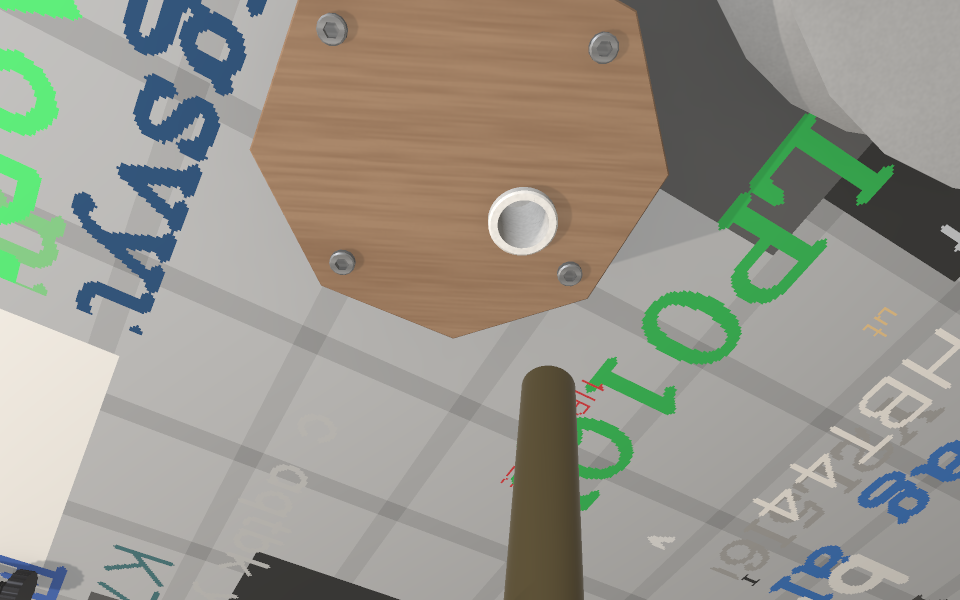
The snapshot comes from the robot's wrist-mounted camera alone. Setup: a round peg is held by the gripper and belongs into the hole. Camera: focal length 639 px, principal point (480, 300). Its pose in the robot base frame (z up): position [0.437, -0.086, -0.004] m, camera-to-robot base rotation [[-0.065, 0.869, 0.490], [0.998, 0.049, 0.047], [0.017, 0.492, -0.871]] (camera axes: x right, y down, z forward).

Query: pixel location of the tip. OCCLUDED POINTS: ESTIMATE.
(548, 385)
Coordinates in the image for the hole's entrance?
(523, 224)
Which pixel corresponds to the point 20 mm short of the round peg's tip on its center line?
(546, 481)
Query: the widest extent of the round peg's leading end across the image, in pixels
46
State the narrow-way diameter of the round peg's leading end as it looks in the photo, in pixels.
37
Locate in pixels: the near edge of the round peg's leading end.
(545, 366)
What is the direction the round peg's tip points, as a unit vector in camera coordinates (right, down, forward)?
[0.11, -0.47, 0.88]
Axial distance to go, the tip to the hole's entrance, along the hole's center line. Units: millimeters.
38.8 mm
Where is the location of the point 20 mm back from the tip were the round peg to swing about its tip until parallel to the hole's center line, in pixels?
(566, 484)
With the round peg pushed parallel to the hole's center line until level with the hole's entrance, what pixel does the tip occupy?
(527, 269)
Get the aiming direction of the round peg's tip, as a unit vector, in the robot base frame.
[0.01, 0.12, -0.99]
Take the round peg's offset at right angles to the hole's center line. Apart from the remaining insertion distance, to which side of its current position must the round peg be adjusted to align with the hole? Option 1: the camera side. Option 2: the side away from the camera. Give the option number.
1
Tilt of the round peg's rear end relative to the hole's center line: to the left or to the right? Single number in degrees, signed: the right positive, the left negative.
-7
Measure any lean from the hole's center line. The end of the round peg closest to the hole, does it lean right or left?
It leans right.
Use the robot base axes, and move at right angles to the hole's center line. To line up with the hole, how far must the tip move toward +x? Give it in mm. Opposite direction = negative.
-9.6
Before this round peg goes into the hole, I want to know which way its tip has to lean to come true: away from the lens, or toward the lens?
Toward the lens
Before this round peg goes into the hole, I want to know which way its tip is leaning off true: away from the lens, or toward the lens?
Away from the lens
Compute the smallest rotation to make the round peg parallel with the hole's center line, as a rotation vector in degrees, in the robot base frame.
[-7, 1, 0]
